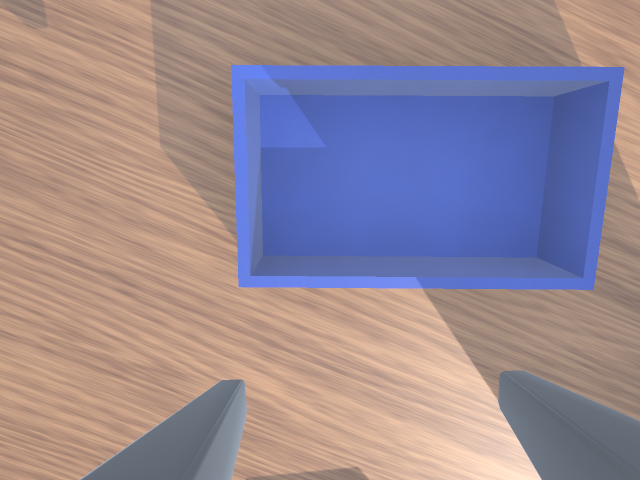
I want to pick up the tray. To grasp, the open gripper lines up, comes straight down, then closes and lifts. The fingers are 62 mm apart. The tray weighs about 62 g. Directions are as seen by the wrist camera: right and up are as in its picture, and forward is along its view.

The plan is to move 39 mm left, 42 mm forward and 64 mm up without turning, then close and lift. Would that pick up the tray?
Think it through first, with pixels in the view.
Open fingertips: [155, 165] and [333, 158]
Their height above the table: 20 mm
Way in: clear.
The fingers overlap it by 13 mm from their tips.
Width at the pads: 3 mm
Once gripped, the pads press on it head-on.
Weight: about 62 g
Center of mass: [407, 180], 58 mm horizontally from the middle of where it's gripped
The pads can hold that.
Answer: Yes.
